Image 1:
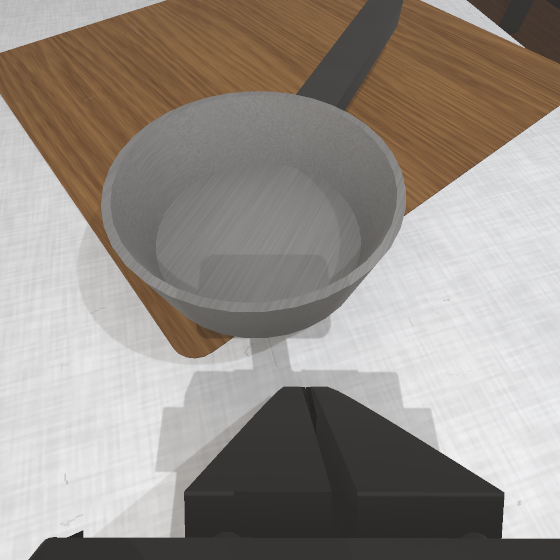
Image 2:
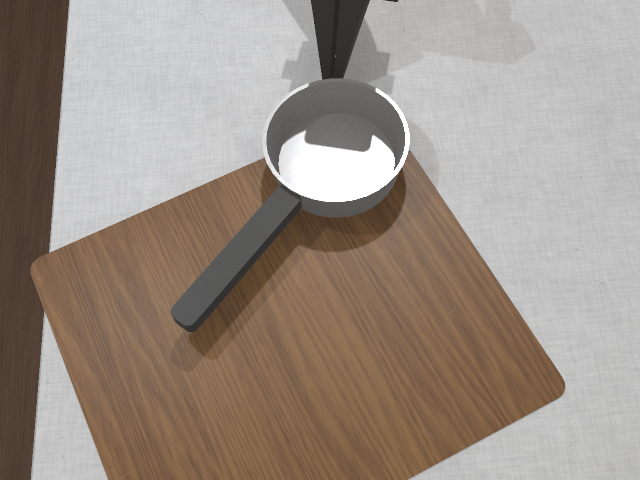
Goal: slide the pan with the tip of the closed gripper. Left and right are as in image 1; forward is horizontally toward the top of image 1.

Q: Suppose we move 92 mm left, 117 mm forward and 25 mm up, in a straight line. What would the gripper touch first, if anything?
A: The pan

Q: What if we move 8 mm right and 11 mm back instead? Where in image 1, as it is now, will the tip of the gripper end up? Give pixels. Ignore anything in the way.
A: (327, 433)

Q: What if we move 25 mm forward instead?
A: (302, 340)
